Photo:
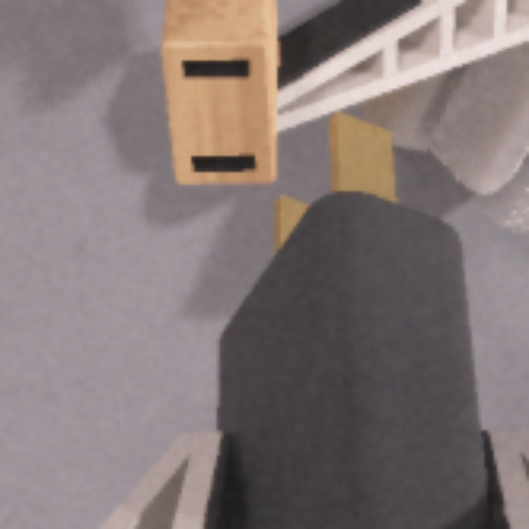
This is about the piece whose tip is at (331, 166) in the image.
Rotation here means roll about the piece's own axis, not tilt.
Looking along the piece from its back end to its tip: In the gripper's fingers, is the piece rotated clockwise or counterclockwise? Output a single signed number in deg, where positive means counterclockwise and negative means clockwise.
-28
